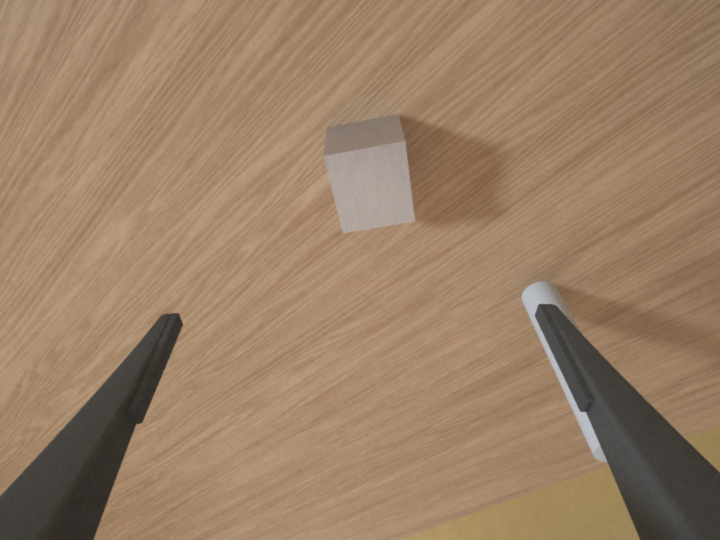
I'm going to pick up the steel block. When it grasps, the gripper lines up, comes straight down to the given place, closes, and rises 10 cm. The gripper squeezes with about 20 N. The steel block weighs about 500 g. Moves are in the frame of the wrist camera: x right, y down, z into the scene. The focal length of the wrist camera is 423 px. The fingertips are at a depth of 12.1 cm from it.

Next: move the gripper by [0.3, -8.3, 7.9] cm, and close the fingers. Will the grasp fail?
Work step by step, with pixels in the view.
Open fingertips: [259, 123] and [473, 118]
Their height above the table: 2.7 cm
Way in: clear.
Between the pads: nothing. They close 0.4 cm to the side of it.
Answer: Yes.

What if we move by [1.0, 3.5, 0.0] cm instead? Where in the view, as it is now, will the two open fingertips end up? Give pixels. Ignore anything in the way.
[218, 442] and [572, 433]

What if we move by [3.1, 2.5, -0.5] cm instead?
[288, 410] and [657, 400]
